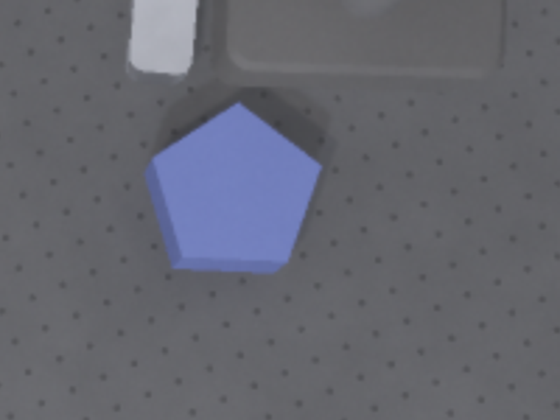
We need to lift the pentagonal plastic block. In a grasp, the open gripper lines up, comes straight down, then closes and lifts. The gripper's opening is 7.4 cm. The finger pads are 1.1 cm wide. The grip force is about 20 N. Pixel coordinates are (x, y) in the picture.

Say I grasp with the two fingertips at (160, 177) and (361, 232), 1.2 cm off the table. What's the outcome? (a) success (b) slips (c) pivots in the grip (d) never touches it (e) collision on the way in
e
